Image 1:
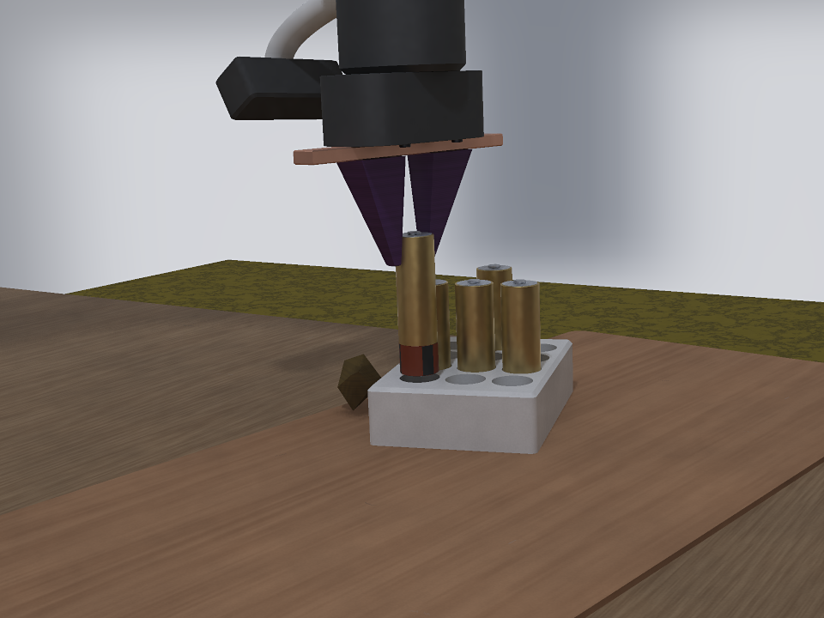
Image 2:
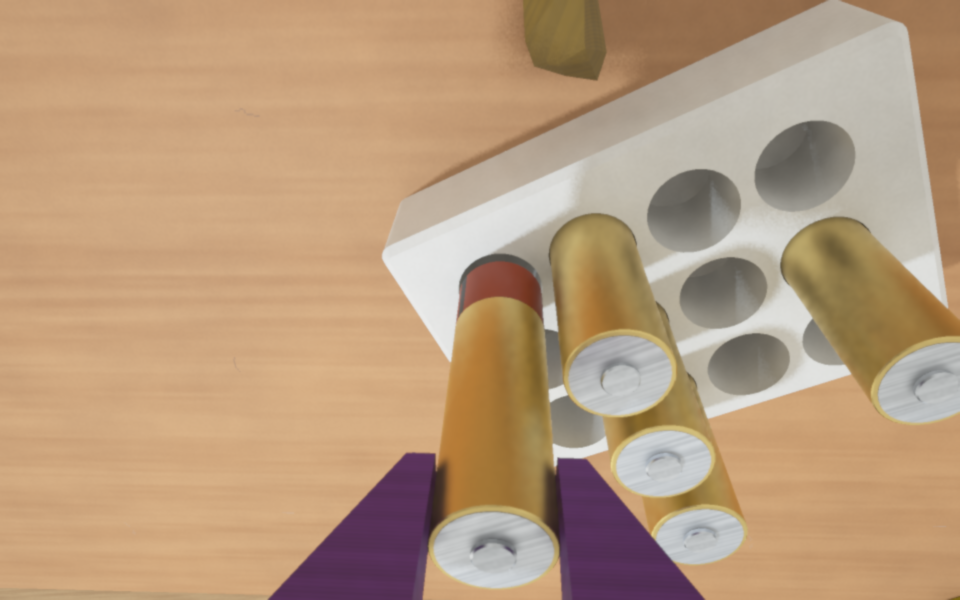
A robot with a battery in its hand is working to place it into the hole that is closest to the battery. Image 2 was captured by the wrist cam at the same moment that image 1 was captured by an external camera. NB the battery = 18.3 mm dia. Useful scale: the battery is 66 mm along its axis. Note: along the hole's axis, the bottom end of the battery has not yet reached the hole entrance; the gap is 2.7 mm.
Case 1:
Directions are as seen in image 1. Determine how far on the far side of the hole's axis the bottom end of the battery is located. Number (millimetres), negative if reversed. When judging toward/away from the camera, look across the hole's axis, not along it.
0.1

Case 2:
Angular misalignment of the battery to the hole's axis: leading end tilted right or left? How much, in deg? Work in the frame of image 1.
0.0°
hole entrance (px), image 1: (419, 377)
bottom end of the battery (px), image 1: (419, 371)
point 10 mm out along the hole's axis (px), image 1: (418, 356)
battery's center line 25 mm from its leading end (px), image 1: (417, 319)
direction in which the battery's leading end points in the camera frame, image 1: [0.04, 0.98, 0.19]
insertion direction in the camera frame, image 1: [0.04, 0.98, 0.19]
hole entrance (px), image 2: (500, 290)
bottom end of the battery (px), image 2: (500, 296)
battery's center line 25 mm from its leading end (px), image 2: (498, 367)
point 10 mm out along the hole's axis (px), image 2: (499, 315)
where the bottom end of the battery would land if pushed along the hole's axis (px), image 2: (500, 290)
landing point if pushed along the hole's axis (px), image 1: (419, 377)
